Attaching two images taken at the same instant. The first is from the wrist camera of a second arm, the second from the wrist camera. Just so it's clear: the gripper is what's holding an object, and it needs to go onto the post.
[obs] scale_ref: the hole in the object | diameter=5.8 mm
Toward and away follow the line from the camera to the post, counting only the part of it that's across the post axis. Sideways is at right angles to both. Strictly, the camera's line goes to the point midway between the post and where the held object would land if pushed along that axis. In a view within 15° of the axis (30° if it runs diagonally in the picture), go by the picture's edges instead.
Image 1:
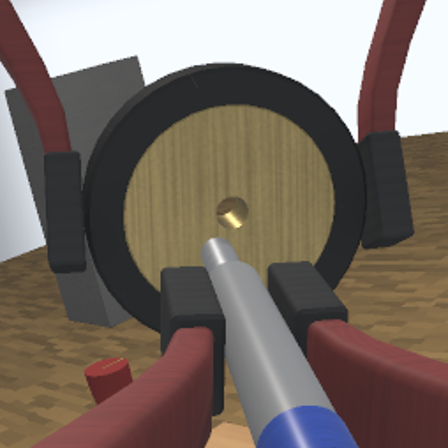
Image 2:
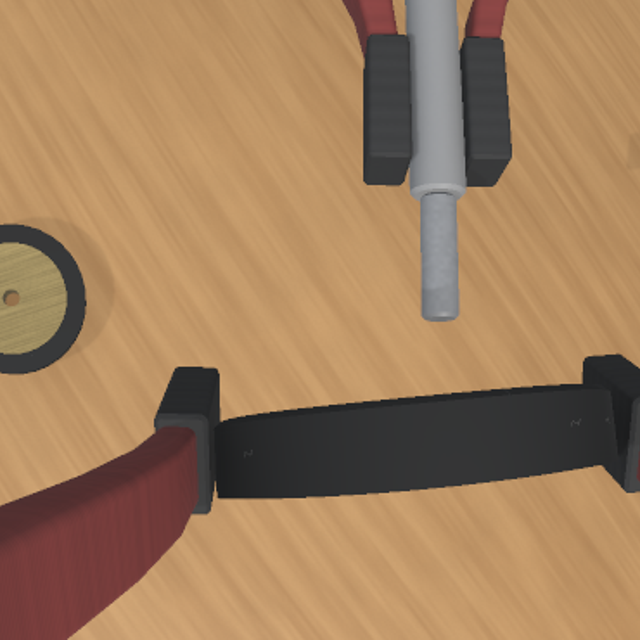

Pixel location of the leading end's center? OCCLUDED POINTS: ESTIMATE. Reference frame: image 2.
(412,412)
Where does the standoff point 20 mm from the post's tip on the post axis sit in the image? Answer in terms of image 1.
(203,221)
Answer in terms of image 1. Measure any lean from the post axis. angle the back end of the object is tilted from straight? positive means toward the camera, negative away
+3°
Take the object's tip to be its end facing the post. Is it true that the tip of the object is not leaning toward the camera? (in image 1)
Yes
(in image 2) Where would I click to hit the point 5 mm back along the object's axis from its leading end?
(415,450)
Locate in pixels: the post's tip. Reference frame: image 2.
(440,319)
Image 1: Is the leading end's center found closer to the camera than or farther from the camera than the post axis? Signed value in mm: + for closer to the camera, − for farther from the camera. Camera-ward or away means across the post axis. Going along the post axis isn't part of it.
1
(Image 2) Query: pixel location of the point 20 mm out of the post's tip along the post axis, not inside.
(440,466)
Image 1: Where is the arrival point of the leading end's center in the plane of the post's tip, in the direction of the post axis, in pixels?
(243,231)
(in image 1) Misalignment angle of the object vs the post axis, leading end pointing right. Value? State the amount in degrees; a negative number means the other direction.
4
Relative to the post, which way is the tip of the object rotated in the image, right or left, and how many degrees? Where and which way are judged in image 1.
Right, 4 degrees
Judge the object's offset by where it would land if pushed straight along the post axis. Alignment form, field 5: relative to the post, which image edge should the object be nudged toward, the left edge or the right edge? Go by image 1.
Left edge
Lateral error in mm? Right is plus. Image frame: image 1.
5 mm
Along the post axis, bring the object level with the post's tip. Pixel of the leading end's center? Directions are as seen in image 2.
(412,314)
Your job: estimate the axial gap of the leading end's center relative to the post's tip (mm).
13 mm
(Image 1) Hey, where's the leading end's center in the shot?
(232,212)
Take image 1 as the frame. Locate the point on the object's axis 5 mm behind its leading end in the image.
(225,205)
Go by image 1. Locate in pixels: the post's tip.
(216,252)
